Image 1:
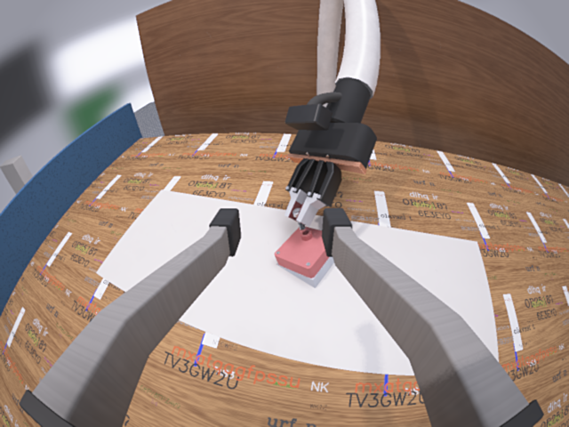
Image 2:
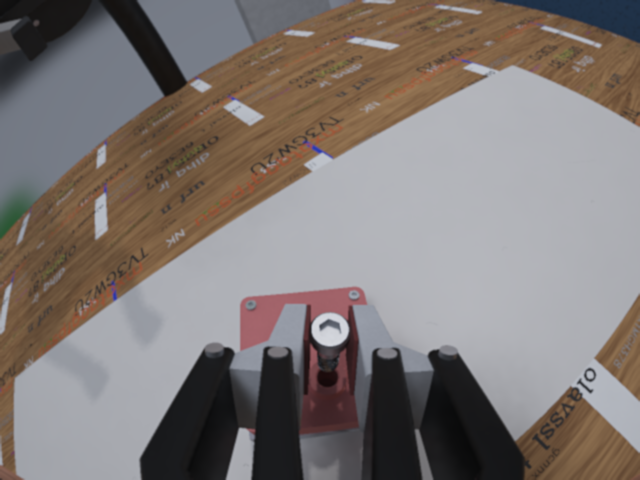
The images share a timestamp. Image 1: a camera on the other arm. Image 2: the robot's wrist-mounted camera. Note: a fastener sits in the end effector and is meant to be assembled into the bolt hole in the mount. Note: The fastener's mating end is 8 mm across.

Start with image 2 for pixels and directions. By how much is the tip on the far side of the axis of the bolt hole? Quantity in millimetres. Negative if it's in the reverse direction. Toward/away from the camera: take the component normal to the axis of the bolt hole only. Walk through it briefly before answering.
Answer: Image 2: tip at (327, 362), bolt hole at (327, 376)
Image 1: tip at (302, 228), bolt hole at (305, 232)
Let g be the gap along the axis, d the offset away from image 2's camera, and s the offset to the right in image 2
s ≈ -0.3 mm
In image 2 it looks 5.5 mm out along the axis: 0.3 g + 0.95 d = 5.5
In image 1 it looks 6.2 mm out along the axis: 0.78 g - 0.33 d + 0.53 s = 6.2
Solving: g = 9.4 mm, d = 2.8 mm
=> +2.8

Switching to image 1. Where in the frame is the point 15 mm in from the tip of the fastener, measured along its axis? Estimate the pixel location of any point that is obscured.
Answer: (299, 219)

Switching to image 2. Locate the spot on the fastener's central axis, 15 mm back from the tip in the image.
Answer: (328, 346)

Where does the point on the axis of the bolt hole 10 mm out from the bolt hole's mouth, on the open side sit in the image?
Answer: (328, 368)

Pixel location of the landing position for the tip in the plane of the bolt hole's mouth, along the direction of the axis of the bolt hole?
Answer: (327, 370)

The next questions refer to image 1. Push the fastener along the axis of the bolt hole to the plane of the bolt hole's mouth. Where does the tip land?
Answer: (304, 233)

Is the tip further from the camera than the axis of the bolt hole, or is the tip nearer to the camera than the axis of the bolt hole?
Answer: nearer

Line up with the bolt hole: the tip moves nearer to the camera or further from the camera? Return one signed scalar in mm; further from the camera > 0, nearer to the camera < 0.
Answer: +1.8
